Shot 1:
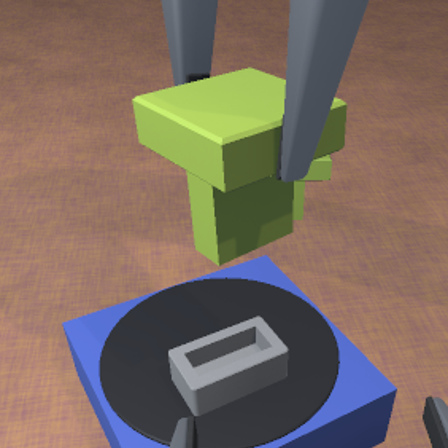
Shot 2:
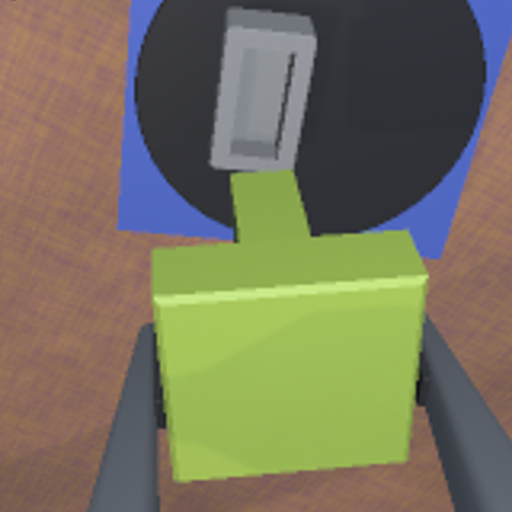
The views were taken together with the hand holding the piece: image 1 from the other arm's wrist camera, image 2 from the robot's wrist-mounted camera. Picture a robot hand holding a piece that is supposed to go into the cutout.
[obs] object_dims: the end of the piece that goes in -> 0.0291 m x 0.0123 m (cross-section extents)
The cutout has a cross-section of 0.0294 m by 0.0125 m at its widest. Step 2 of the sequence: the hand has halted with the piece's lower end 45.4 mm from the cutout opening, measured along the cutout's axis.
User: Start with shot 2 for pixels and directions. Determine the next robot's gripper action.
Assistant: Swing the piece's rear end 3° left, pivoting on its tip. Twist it 9° clockwise, as seen from its rear end. Move the piece 2 mm right and 7 mm to the near side. Then guide it straight in.

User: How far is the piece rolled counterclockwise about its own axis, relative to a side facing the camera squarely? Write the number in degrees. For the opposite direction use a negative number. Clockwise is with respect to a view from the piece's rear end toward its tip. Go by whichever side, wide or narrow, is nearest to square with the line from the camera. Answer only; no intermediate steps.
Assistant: -7
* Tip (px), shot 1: (245, 240)
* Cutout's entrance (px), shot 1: (228, 350)
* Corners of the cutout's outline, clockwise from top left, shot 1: (183, 353), (255, 326), (272, 346), (199, 376)
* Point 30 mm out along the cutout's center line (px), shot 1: (225, 284)
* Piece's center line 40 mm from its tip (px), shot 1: (238, 112)
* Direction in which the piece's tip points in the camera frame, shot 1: [0.01, 0.78, 0.63]
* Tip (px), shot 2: (263, 232)
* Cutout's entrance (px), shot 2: (261, 105)
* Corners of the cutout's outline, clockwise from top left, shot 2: (244, 47), (296, 53), (277, 159), (229, 154)
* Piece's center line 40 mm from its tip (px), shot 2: (289, 373)
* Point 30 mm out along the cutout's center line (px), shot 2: (268, 165)
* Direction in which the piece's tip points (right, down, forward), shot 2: [-0.08, -0.52, 0.85]
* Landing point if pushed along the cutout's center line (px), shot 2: (254, 130)
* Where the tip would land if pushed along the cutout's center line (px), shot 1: (247, 344)
